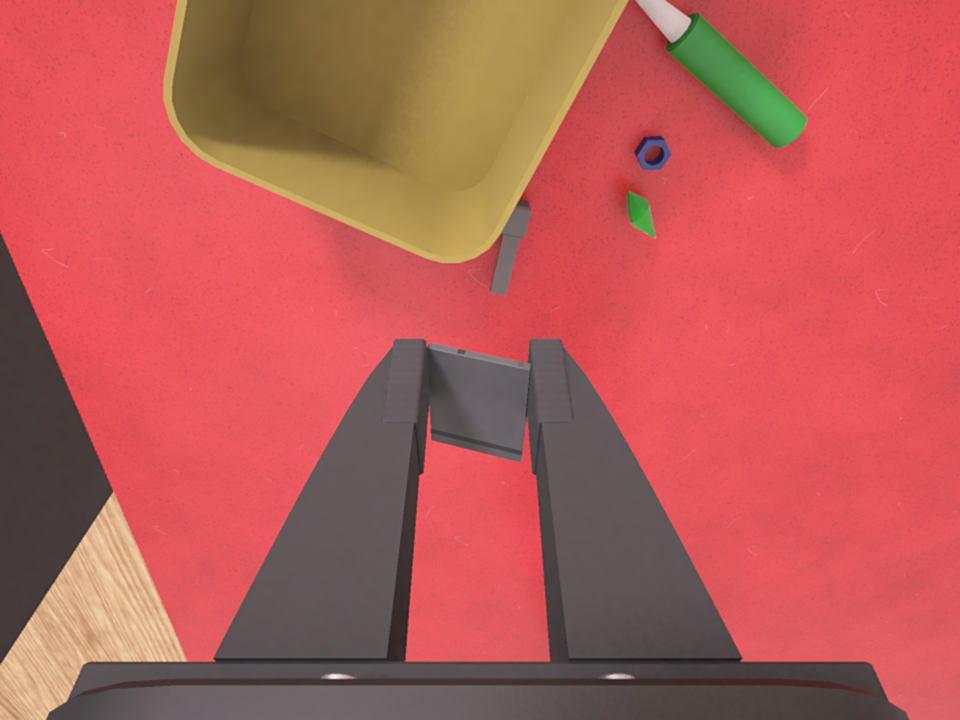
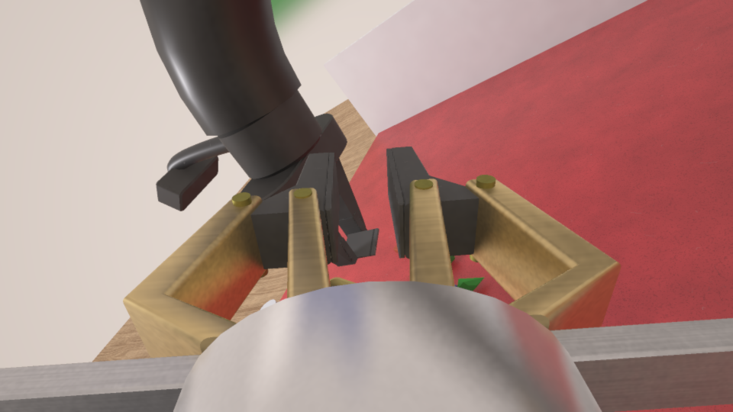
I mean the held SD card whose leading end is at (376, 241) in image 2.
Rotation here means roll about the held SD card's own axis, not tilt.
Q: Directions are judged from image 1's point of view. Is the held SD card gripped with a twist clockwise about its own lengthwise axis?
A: Yes

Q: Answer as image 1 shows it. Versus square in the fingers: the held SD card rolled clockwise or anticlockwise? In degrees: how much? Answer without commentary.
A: 17° clockwise

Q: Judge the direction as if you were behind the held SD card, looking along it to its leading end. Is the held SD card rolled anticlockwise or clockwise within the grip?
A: Clockwise

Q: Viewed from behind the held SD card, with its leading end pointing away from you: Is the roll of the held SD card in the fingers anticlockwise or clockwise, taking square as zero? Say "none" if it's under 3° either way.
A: Clockwise
